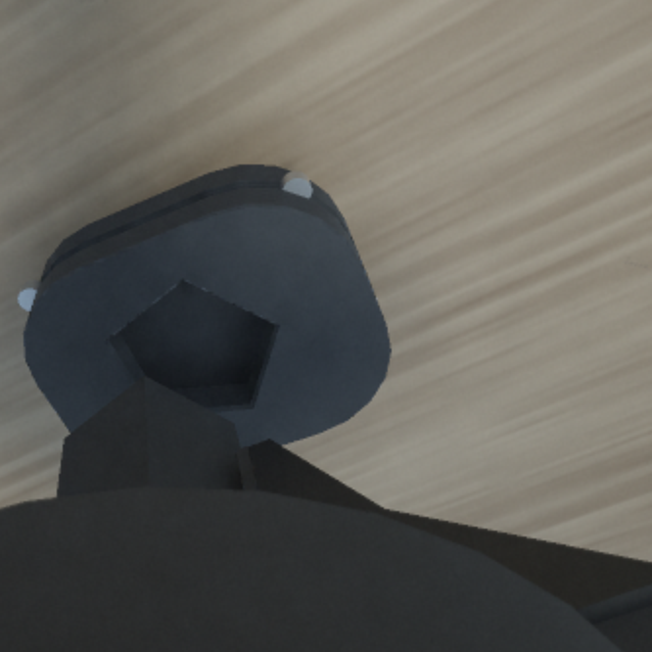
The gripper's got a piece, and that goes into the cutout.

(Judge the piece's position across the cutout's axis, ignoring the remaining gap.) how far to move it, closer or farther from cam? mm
closer, 10.4 mm
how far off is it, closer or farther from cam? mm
farther, 10.4 mm
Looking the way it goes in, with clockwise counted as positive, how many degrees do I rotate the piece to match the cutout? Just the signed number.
-3
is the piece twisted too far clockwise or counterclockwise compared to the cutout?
clockwise
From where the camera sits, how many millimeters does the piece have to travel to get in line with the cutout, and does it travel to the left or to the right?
7.0 mm, to the right
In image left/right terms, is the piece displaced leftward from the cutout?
Yes
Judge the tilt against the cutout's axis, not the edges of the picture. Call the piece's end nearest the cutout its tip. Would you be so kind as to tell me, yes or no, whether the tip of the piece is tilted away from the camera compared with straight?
Yes
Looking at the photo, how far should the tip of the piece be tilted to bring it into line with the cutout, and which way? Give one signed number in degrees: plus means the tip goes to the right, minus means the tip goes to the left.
4°
